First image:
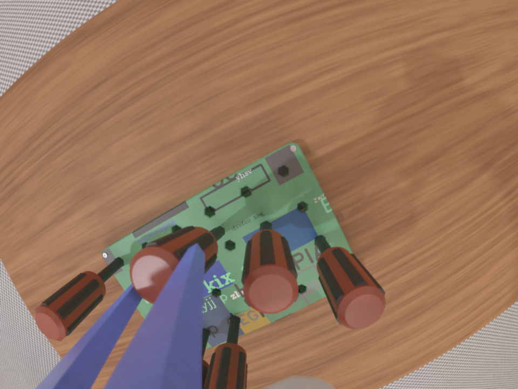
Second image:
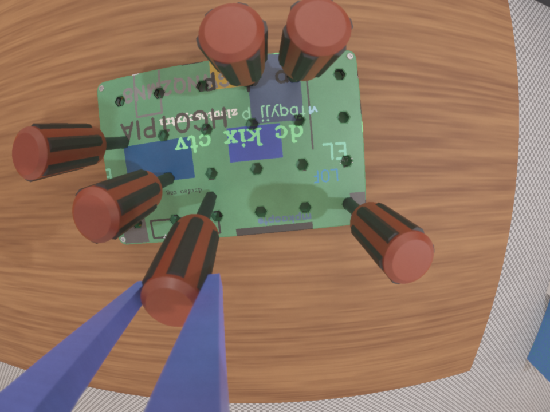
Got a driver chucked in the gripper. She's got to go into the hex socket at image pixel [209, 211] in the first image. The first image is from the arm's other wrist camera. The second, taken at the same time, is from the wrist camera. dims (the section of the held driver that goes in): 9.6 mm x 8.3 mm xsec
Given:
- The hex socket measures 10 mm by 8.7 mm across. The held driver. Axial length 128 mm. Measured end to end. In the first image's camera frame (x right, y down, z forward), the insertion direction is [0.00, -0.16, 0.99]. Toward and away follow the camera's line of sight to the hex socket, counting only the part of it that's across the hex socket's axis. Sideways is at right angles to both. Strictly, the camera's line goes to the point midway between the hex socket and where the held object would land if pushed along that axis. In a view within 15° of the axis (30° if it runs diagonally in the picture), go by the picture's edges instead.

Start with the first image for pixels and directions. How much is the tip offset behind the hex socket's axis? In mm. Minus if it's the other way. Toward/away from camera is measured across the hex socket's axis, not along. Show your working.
The first image: tip at (220, 231), hex socket at (209, 211)
The second image: tip at (211, 196), hex socket at (216, 216)
Let g be the gap along the axis, d the offset away from the first image's camera, and s the offset to the right in the first image
s ≈ 15.7 mm
In the first image it looks 7.5 mm out along the axis: 0.27 g + 0.95 d - 0.11 s = 7.5
In the second image it looks -10.6 mm out along the axis: 0.3 g - 0.87 d - 0.38 s = -10.6
Solving: g = 7.0 mm, d = 7.7 mm
Answer: 7.7

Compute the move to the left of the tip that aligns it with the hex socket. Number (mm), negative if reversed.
15.7

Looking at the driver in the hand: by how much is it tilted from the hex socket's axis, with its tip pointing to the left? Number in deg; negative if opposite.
-8

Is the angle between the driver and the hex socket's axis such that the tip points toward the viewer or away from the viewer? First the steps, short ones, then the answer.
Tip at (220, 231)
50 mm back along its center line: (203, 243)
If it were straight, that would be at (210, 252)
The difference has a component of 4.2 px toward the viewer
At about 1.38 px/mm, that's 4.2 / 1.38 = 3.0 mm
Its rear end leans asin(3.0 / 50) = 3° that way, so its tip points away from the viewer
Answer: Away

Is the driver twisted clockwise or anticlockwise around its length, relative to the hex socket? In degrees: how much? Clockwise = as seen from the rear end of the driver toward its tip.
Anticlockwise, 3 degrees
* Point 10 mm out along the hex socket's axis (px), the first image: (207, 214)
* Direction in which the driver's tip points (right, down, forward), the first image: [0.09, -0.03, 1.00]
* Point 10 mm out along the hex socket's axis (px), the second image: (214, 219)
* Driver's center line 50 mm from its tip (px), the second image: (200, 224)
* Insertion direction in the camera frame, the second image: [-0.03, -0.23, 0.97]
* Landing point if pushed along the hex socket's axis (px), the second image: (212, 194)
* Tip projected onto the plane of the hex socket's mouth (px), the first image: (221, 228)
